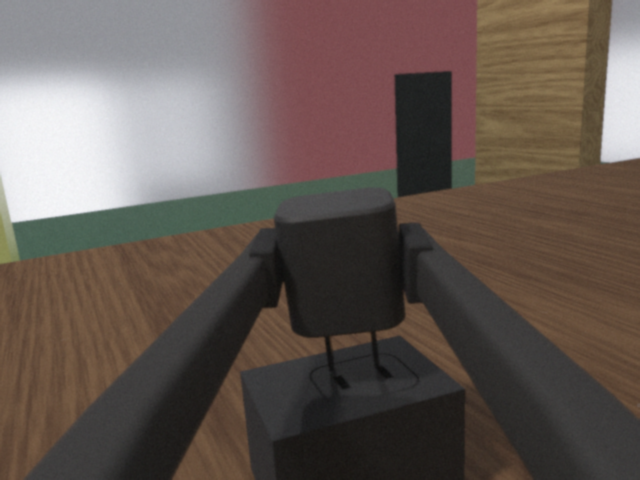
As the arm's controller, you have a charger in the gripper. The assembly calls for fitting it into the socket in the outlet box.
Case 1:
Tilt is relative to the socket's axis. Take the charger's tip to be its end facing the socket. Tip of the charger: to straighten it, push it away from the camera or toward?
Toward

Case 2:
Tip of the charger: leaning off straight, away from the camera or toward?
Away

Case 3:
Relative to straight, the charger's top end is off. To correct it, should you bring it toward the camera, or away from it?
away

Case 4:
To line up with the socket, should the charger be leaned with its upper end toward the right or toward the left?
Its upper end should be leaned toward the right.

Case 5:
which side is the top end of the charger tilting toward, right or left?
left

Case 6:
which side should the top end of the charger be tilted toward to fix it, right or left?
right

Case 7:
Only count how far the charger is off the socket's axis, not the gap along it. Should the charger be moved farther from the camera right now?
No

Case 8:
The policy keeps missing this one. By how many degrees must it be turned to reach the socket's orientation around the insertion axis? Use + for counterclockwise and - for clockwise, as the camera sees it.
21.4°

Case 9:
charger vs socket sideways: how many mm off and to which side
2.4 mm, left

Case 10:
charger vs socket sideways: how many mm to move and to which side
2.4 mm, right
